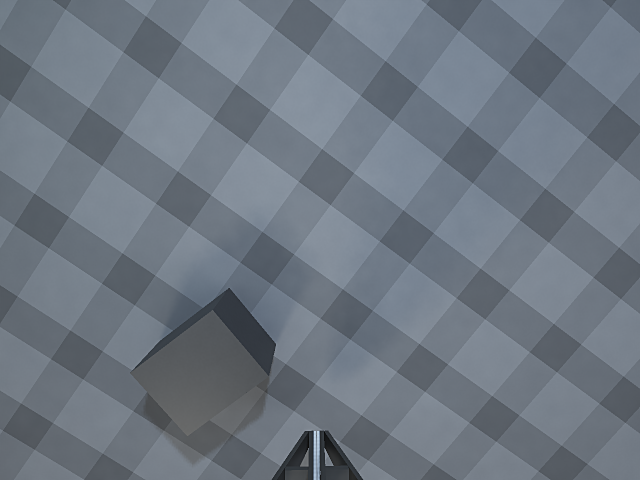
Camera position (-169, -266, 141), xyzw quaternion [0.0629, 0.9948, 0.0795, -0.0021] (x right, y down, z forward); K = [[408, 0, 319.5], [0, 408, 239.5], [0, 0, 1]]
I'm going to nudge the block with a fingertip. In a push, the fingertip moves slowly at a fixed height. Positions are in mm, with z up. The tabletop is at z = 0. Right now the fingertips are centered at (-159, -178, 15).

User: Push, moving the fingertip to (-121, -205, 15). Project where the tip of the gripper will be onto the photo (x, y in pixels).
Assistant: (190, 380)

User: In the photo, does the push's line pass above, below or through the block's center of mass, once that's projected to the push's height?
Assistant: Below it

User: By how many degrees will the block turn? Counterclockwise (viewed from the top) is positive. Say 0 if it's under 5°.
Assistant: -38

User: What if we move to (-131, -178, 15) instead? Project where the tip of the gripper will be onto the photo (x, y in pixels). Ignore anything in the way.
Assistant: (234, 448)
